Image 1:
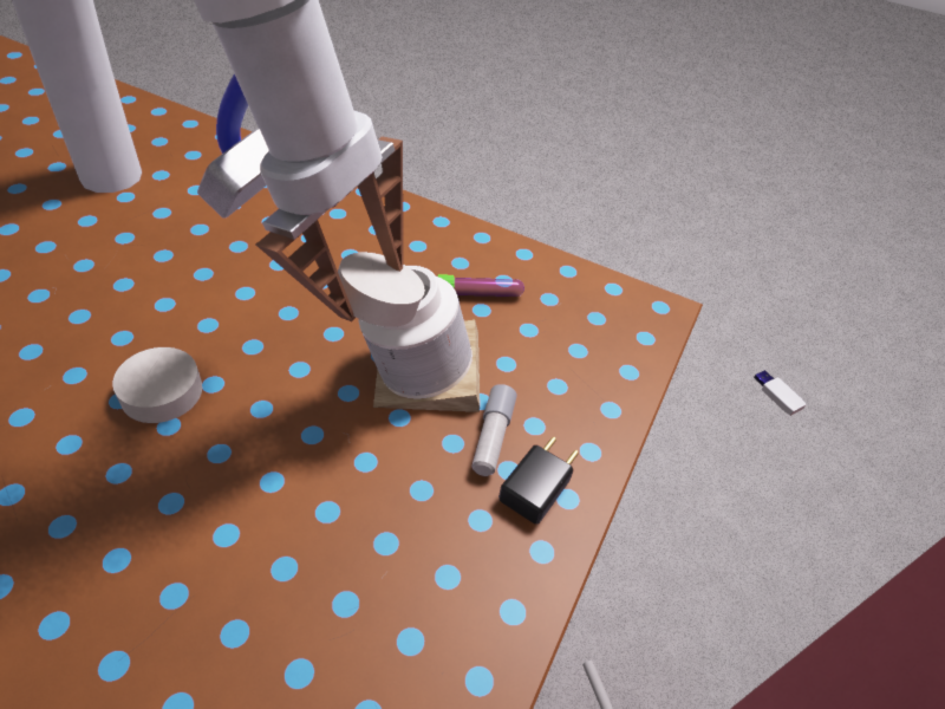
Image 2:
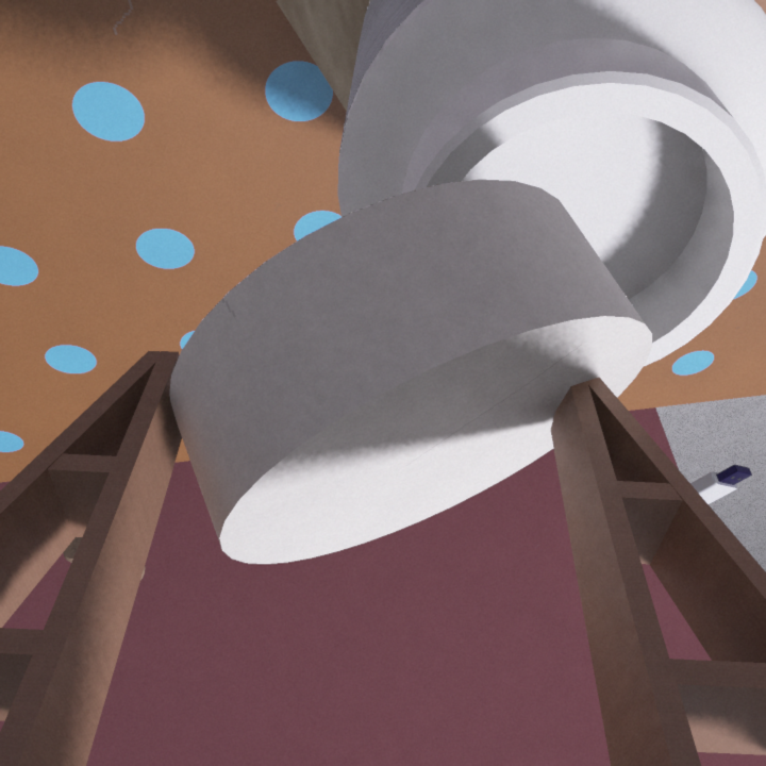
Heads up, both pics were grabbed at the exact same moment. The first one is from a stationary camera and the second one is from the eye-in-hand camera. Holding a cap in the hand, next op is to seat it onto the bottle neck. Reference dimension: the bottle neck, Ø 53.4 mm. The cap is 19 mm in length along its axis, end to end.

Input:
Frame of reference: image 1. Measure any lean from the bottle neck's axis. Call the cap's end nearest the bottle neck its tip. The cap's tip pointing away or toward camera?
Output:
toward
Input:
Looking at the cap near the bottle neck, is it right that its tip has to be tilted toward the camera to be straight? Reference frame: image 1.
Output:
No
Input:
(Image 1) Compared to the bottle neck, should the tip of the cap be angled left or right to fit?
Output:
Right.
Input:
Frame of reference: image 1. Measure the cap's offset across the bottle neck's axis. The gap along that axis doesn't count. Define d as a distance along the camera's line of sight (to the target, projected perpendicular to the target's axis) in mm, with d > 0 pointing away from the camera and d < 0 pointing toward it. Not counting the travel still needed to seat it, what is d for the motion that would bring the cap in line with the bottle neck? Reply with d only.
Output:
21.0
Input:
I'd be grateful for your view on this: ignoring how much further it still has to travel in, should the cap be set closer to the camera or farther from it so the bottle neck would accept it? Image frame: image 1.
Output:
farther
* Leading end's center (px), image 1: [374, 300]
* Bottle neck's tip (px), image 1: [401, 289]
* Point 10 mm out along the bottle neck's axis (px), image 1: [397, 279]
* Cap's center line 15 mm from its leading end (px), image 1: [381, 282]
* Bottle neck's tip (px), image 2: [578, 257]
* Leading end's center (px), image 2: [381, 336]
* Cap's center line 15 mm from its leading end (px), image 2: [429, 430]
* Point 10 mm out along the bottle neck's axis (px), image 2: [589, 296]
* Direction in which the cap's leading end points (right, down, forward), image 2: [-0.41, -0.83, 0.38]
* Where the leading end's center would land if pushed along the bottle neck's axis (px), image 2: [385, 269]
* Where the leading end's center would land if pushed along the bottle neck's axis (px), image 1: [381, 317]
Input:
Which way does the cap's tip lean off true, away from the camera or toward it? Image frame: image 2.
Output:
Toward
